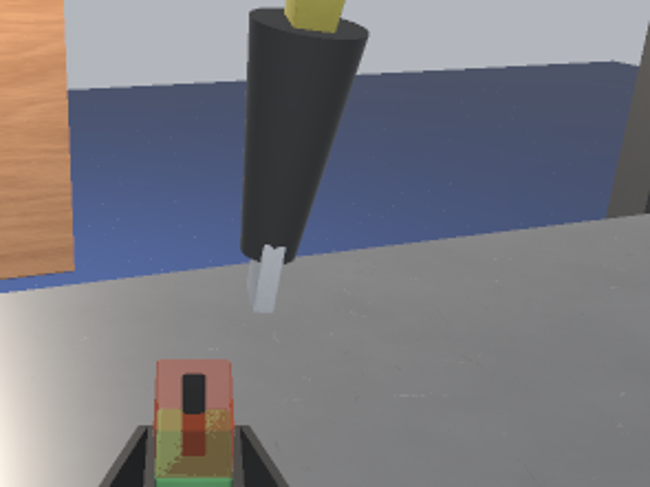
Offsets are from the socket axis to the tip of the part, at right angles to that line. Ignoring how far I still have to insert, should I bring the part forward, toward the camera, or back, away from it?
I should bring it forward.
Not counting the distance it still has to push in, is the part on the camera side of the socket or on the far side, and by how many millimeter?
On the far side, 16.5 mm.
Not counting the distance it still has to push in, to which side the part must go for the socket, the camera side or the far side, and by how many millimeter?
To the camera side, 16.5 mm.
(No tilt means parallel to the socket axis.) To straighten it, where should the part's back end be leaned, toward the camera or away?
It should be leaned toward the camera.
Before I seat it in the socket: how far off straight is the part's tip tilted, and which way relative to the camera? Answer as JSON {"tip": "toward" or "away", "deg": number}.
{"tip": "toward", "deg": 5}
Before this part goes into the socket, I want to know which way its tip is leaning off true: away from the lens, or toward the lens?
Toward the lens
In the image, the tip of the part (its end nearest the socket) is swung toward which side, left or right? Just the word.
left
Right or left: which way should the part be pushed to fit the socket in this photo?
It should be pushed to the left.
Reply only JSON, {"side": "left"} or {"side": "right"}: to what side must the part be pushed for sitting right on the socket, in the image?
{"side": "left"}
